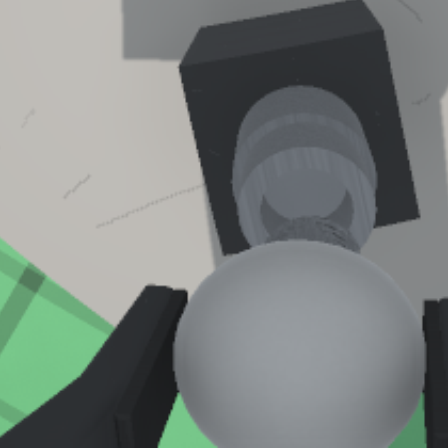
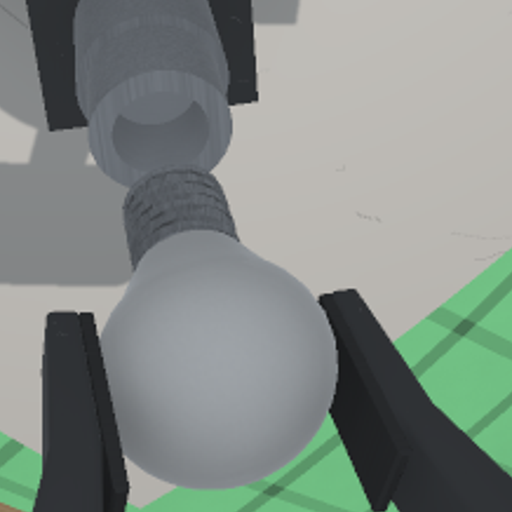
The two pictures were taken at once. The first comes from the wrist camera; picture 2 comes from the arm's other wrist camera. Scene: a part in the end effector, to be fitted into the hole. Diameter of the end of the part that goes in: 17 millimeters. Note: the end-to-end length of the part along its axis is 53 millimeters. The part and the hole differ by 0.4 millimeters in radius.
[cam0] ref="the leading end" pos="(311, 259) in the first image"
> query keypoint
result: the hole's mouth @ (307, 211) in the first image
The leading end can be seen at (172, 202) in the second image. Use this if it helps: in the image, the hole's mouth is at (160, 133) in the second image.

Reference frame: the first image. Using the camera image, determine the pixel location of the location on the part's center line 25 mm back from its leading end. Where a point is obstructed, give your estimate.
(304, 321)
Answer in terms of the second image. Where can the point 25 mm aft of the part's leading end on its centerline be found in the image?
(200, 310)
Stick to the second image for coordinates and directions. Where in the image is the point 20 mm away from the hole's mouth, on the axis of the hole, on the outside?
(171, 199)
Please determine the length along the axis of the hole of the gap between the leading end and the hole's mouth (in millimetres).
22 mm
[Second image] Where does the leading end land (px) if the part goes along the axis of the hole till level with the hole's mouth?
(161, 130)
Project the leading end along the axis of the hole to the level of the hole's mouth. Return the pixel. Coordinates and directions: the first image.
(307, 214)
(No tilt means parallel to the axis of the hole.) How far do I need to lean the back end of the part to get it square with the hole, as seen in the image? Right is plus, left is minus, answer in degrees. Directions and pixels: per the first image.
4°
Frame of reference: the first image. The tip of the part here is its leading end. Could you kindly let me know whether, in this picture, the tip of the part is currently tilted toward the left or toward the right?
The tip is tilted toward the right.
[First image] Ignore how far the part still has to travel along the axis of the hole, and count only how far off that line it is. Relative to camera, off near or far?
Far
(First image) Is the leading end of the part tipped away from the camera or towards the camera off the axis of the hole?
Away
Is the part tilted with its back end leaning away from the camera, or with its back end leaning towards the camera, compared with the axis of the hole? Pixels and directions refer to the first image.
Towards
